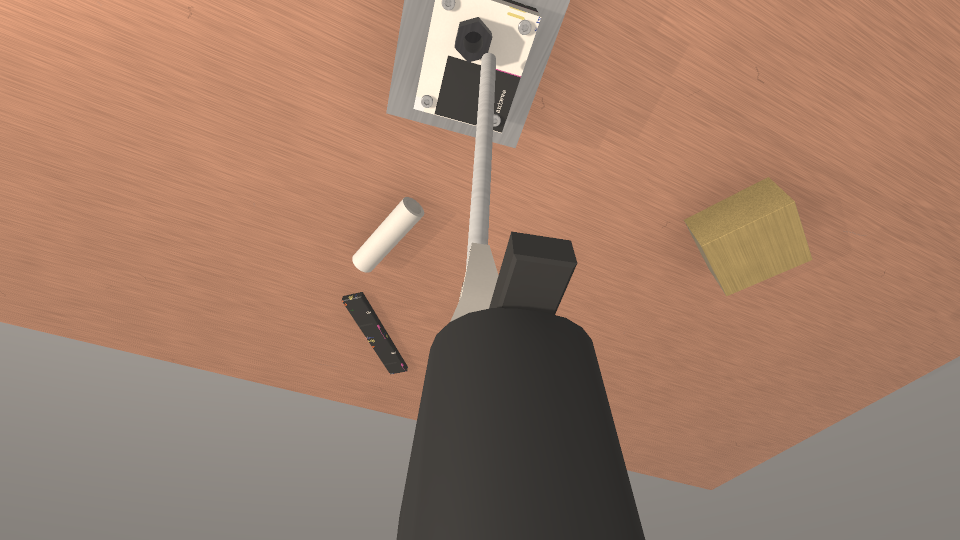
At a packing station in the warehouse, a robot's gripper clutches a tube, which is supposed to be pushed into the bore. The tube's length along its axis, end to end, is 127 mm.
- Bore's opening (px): (473, 42)
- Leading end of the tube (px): (488, 59)
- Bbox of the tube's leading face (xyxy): [481, 52, 496, 66]
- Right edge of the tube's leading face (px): (496, 59)
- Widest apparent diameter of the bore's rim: 22 px
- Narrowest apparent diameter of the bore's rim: 20 px
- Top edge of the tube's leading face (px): (488, 52)
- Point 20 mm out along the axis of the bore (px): (473, 55)
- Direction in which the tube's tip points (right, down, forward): [0.05, -0.84, 0.53]
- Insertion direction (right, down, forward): [-0.01, -0.65, 0.76]

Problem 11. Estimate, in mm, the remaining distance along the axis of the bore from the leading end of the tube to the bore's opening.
Can't tell exactly when looking along the axis: roughly 0 to 13 mm. A side view would help.
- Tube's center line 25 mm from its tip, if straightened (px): (491, 78)
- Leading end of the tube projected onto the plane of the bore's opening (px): (488, 58)

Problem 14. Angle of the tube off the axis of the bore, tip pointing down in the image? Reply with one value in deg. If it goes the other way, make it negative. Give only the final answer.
-17

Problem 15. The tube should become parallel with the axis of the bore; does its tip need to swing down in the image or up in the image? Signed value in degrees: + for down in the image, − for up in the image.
17

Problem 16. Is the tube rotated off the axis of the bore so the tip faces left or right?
Right

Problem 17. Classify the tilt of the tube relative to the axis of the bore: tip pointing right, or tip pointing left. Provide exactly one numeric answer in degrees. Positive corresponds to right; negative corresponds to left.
4

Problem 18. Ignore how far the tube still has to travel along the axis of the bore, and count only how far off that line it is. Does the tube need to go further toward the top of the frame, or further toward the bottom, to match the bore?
Further toward the top

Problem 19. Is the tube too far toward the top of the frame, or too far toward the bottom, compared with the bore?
Too far toward the bottom
